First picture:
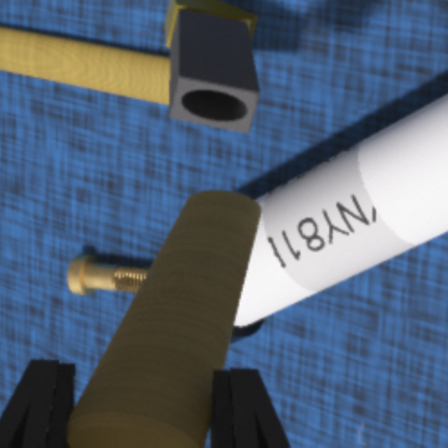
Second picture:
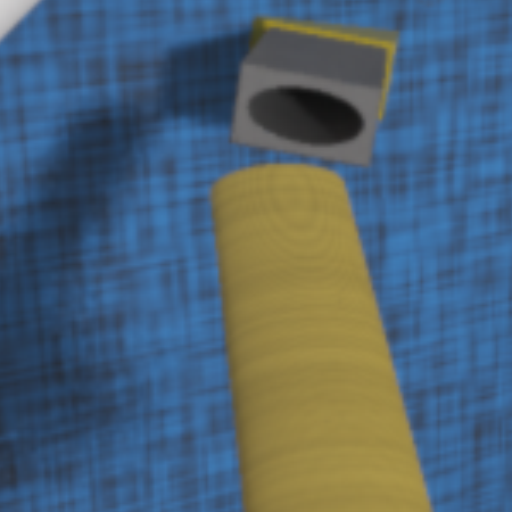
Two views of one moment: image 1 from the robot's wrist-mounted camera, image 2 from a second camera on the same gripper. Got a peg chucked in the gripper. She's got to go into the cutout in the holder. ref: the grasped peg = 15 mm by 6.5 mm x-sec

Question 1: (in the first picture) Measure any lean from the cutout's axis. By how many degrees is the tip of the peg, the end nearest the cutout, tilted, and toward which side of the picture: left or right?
7.6° to the right
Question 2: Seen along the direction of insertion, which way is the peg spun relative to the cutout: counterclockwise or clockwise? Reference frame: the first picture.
It's spun counterclockwise.
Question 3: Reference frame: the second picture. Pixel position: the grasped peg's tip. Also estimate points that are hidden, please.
(277, 185)
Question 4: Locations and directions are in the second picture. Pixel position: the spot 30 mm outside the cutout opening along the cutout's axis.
(288, 160)
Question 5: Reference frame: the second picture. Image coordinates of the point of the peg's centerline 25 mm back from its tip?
(300, 311)
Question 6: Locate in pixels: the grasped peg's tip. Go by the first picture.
(224, 205)
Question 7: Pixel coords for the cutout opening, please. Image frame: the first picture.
(214, 105)
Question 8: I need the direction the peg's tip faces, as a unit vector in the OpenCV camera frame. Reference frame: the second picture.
[-0.17, -0.48, 0.86]
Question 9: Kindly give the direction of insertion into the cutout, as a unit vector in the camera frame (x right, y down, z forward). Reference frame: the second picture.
[0.00, -0.21, 0.98]
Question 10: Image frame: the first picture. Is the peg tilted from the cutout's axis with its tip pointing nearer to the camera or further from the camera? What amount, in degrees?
18.2 degrees further
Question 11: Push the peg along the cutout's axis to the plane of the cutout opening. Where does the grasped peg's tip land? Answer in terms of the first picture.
(215, 105)
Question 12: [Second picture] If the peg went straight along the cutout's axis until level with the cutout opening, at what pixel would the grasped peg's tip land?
(303, 118)
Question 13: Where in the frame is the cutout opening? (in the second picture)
(305, 116)
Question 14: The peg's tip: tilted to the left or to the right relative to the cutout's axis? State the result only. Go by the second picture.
left
